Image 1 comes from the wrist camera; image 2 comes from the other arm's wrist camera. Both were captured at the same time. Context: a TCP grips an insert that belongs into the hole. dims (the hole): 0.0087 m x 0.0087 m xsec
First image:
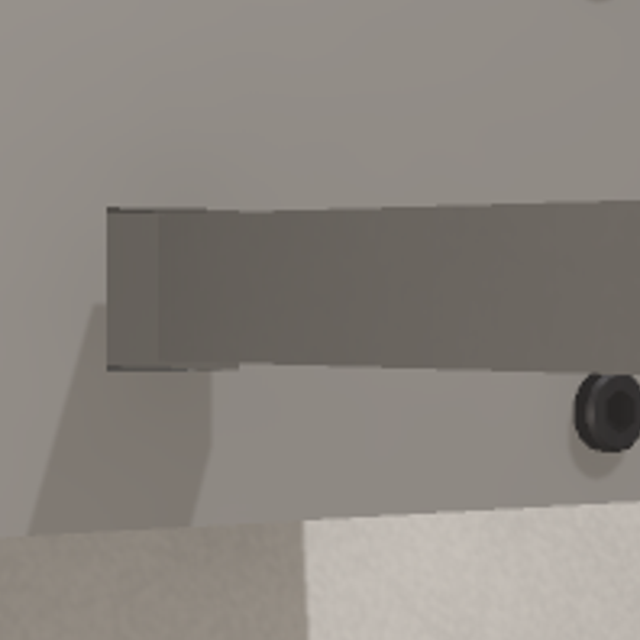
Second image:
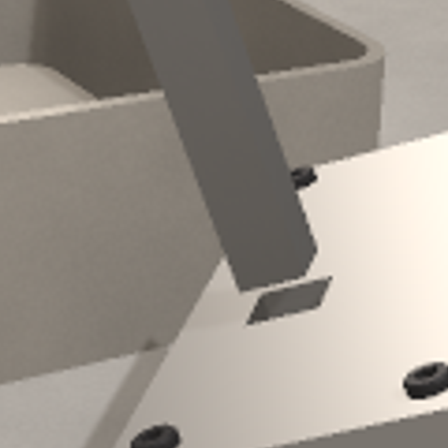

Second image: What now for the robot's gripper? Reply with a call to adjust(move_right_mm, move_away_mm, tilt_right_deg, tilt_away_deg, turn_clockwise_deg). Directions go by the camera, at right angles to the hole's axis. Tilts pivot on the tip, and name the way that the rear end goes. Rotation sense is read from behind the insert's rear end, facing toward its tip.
adjust(0.0, 0.2, 0, 0, 0)
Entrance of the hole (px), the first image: (174, 289)
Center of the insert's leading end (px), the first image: (218, 287)
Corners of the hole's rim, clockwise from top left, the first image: (107, 207), (239, 209), (239, 369), (107, 372)
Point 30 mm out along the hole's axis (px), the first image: (552, 290)
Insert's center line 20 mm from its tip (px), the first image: (466, 287)
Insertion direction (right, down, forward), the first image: [-0.63, 0.00, 0.78]
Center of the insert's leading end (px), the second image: (279, 271)
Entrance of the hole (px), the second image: (289, 300)
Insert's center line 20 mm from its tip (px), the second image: (216, 101)
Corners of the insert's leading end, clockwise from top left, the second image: (254, 265), (318, 249), (304, 277), (239, 293)
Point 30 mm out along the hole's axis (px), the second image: (194, 43)
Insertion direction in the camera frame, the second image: [0.31, 0.87, 0.39]
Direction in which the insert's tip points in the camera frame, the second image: [0.31, 0.87, 0.39]
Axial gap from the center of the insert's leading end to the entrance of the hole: 4 mm
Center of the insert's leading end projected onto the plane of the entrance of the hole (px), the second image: (290, 301)
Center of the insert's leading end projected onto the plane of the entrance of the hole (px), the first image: (177, 287)
